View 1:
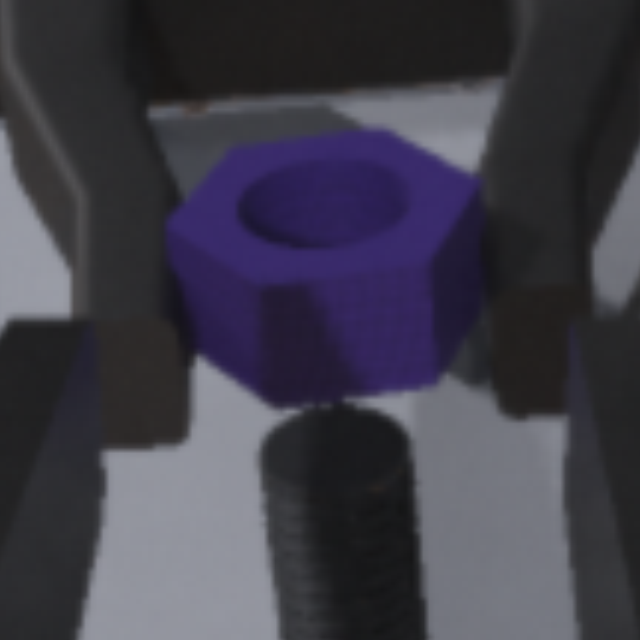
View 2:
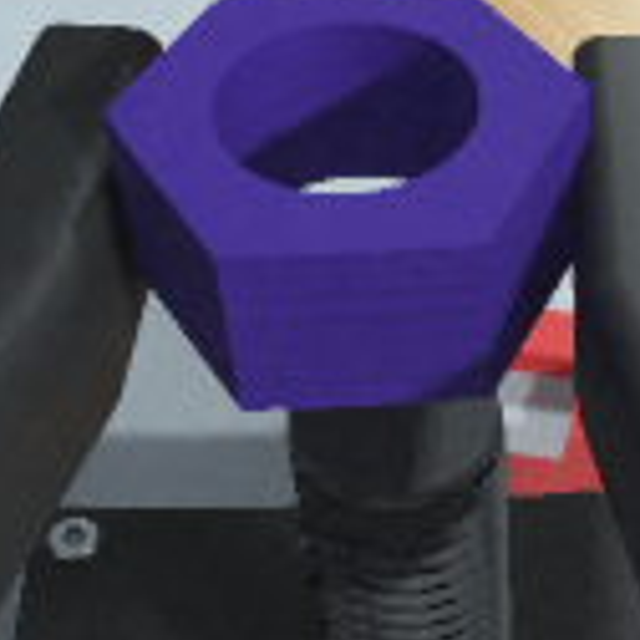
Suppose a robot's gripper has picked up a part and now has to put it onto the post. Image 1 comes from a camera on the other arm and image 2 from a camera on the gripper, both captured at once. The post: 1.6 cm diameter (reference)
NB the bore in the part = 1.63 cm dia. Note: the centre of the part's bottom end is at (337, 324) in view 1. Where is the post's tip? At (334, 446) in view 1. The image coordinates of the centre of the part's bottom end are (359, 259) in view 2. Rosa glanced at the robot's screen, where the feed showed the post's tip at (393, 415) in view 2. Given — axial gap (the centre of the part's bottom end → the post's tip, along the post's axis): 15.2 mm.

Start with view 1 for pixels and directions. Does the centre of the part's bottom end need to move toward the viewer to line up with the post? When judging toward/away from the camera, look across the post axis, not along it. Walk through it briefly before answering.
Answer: View 1: bottom at (337, 324), post at (334, 446)
View 2: bottom at (359, 259), post at (393, 415)
Let g be the gap along the axis, d the offset away from view 1's camera, and s the offset to the right in view 1
s ≈ 1.4 mm
In view 1 it looks 11.5 mm out along the axis: 0.8 g + 0.6 d = 11.5
In view 2 it looks 10.5 mm out along the axis: 0.63 g - 0.77 d + 0.08 s = 10.5
Solving: g = 15.2 mm, d = -1.1 mm
Answer: no
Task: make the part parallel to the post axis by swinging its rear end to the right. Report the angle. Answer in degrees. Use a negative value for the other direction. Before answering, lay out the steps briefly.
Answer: Bottom at (337, 324)
10 mm back along its center line: (328, 235)
If it were straight, that would be at (328, 235)
The difference has a component of 0.2 px to the left
At about 10.79 px/mm, that's 0.2 / 10.79 = 0.0 mm
Its rear end leans asin(0.0 / 10) = 0° that way
Answer: 0
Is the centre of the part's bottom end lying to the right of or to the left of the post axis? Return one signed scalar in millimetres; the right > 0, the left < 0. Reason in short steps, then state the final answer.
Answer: Bottom at (337, 324), post at (334, 446)
Gap along the axis ≈ 15.2 mm
Pushed straight on, it lands at (349, 451)
Its miss has a component of 14.4 px to the right
Scale that way ≈ 10.06 px/mm
Offset = 14.4 / 10.06 = 1.4 mm
Answer: +1.4
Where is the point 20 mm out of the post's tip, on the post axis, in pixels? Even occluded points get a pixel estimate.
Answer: (317, 278)
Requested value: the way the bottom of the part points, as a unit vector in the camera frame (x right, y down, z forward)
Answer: [0.07, 0.83, 0.56]
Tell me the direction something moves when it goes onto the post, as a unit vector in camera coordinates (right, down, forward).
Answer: [0.07, 0.83, 0.56]
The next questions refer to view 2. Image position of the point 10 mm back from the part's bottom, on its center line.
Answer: (349, 146)
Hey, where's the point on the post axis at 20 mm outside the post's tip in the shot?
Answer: (376, 218)
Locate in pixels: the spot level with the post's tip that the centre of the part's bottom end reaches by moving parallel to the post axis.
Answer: (374, 404)
